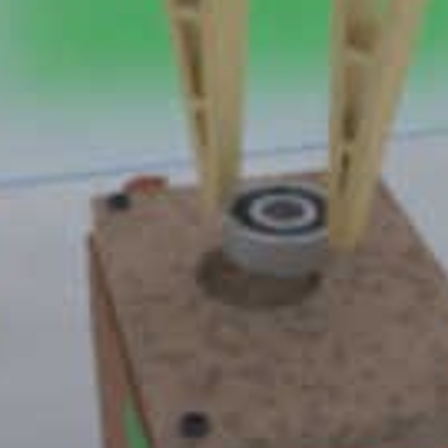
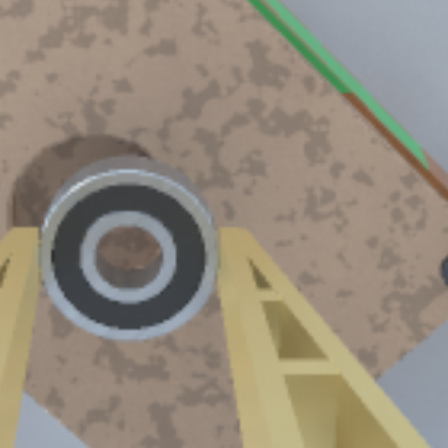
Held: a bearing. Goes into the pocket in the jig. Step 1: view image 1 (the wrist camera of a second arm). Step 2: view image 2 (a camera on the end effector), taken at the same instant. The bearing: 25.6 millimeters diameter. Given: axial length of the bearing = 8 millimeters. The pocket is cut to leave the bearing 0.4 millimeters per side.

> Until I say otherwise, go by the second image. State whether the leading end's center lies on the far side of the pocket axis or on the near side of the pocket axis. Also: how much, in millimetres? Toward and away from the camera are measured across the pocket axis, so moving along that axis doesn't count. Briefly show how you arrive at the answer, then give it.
The second image: leading end at (129, 239), pocket at (94, 218)
The first image: leading end at (281, 243), pocket at (258, 272)
Let g be the gap along the axis, d the offset away from the second image's camera, and s the offset to the right in the second image
s ≈ 5.4 mm
In the second image it looks 2.6 mm out along the axis: 0.36 g + 0.93 d - 0.04 s = 2.6
In the first image it looks 6.2 mm out along the axis: 0.83 g - 0.48 d - 0.3 s = 6.2
Solving: g = 9.1 mm, d = -0.5 mm
Final answer: 0.5 mm to the near side
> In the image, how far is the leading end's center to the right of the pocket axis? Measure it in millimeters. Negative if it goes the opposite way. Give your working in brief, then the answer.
Leading end at (129, 239), pocket at (94, 218)
Gap along the axis ≈ 9.1 mm
Pushed straight in, it lands at (129, 216)
Its miss has a component of 34.5 px right
Scale that way ≈ 6.45 px/mm
Offset = 34.5 / 6.45 = 5.3 mm
Final answer: 5.3
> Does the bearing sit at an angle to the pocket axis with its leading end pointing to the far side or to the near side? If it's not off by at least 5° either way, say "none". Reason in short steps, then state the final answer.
Leading end at (129, 239)
10 mm back along its center line: (128, 263)
If it were straight, that would be at (129, 266)
The difference has a component of 2.8 px to the near side
At about 6.67 px/mm, that's 2.8 / 6.67 = 0.4 mm
Its rear end leans asin(0.4 / 10) = 2° that way, so its leading end points to the far side
Final answer: none
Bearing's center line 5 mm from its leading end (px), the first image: (282, 222)
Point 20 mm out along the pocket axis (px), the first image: (260, 192)
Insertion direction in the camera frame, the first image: [-0.02, 0.87, 0.50]
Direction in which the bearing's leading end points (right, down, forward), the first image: [-0.02, 0.89, 0.46]
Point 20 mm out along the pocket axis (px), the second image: (90, 270)
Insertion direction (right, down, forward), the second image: [0.03, -0.28, 0.96]
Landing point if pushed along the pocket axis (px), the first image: (280, 279)
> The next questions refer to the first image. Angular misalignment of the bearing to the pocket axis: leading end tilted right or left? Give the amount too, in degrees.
0°
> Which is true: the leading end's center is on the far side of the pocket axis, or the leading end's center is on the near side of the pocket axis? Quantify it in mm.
2.3 mm to the near side
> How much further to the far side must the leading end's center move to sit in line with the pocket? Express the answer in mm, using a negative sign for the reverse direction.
2.3
